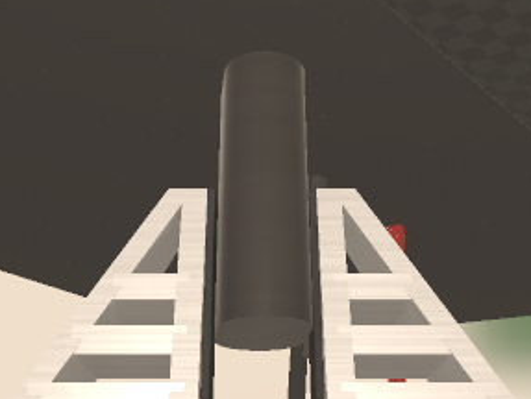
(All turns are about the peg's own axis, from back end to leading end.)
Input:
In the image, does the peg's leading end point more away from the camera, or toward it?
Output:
away
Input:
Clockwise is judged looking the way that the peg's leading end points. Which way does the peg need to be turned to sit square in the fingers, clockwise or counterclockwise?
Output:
counterclockwise
